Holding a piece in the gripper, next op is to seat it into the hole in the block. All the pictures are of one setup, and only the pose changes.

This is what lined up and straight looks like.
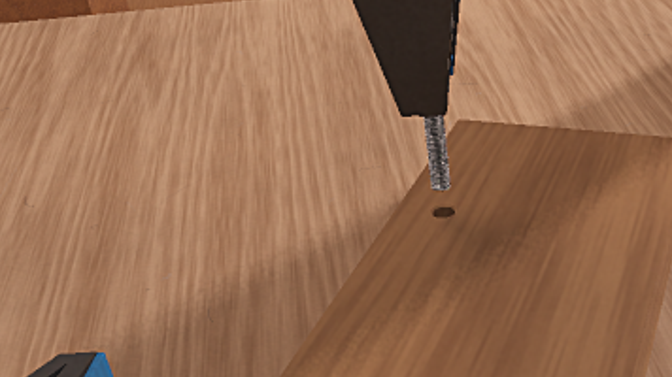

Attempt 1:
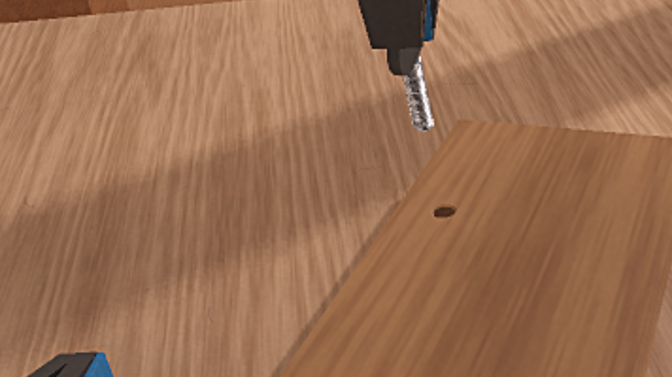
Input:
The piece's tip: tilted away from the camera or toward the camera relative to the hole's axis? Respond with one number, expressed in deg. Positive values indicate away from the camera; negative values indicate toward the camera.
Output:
20
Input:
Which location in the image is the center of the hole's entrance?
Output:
(443, 210)
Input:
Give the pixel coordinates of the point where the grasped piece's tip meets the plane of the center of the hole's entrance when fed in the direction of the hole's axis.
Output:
(433, 212)

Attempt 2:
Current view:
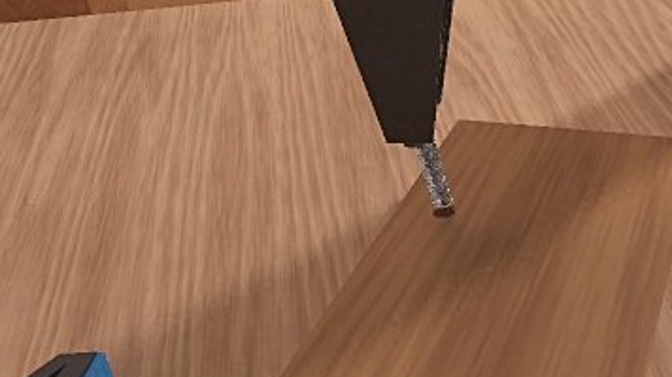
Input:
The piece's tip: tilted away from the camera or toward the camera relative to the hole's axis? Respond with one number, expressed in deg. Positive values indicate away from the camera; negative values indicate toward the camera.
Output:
8
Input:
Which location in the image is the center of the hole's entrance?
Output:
(443, 210)
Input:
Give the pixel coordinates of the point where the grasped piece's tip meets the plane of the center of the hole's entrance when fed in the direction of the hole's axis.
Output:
(443, 213)

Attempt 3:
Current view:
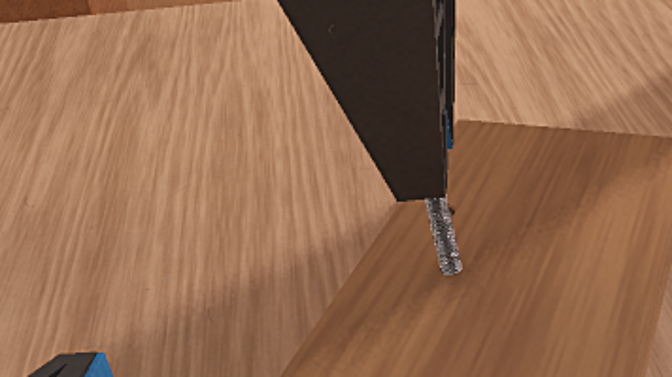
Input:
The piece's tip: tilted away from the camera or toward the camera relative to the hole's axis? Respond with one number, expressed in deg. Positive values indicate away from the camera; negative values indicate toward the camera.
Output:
-4
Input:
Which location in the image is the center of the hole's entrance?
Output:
(443, 210)
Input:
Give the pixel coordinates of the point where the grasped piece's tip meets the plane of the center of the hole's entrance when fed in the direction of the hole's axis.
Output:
(451, 271)

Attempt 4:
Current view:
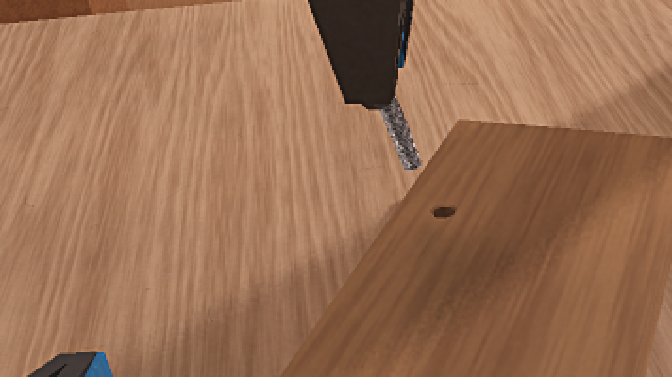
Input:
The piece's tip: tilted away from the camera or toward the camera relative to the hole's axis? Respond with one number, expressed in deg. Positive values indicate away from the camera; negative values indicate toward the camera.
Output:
10
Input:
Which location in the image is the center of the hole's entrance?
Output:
(443, 210)
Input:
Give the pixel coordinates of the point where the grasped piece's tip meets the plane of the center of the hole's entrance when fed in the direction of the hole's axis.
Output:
(418, 212)

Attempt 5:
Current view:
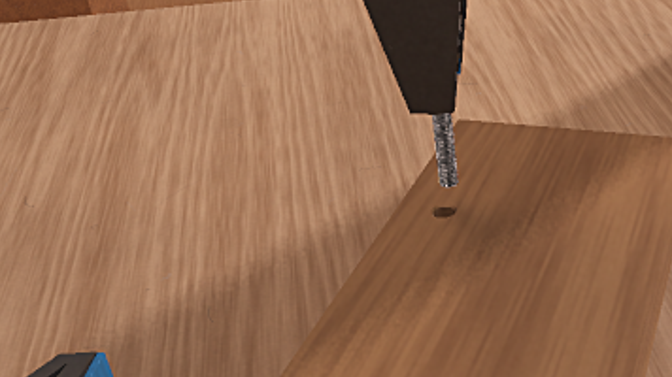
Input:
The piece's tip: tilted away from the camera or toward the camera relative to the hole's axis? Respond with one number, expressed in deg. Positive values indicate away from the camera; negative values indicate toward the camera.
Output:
0
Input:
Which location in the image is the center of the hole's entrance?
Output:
(443, 210)
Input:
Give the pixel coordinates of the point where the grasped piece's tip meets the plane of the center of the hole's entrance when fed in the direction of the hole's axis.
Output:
(450, 202)

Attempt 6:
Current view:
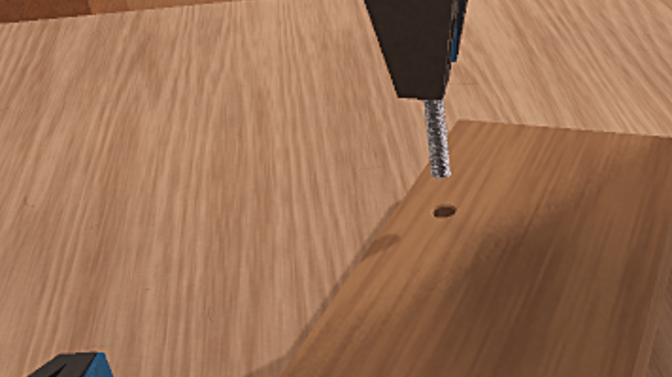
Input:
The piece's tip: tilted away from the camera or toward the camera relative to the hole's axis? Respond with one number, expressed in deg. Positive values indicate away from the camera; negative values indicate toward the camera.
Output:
-3
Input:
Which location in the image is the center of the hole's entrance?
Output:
(443, 210)
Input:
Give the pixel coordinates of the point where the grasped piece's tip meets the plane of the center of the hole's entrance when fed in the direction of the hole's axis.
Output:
(444, 210)

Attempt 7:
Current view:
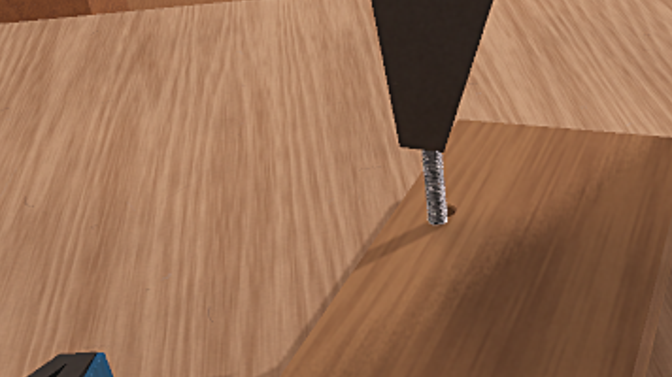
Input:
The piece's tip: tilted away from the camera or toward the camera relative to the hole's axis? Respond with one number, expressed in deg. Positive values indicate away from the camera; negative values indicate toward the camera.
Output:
-7
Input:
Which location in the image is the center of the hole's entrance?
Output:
(443, 210)
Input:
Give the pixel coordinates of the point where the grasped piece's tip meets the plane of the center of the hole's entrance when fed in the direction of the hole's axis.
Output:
(438, 222)
